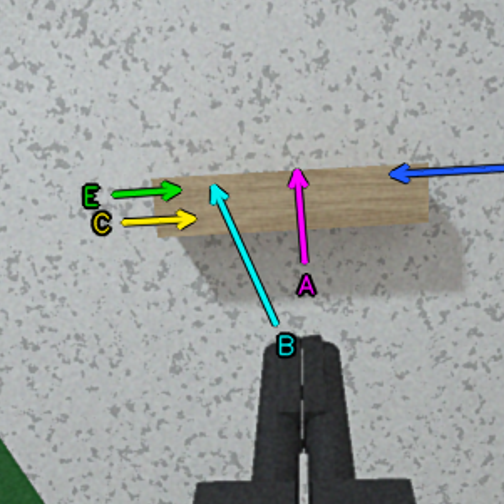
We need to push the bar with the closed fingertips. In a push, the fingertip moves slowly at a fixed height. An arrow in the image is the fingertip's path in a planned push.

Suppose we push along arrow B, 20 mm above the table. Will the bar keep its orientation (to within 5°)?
No
